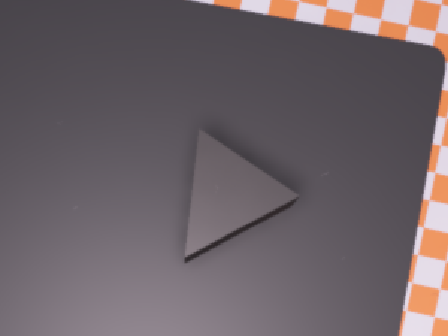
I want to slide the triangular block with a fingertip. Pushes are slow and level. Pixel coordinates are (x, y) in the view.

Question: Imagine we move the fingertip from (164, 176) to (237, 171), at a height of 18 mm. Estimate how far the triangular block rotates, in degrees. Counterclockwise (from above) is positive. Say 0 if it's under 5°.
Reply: -42
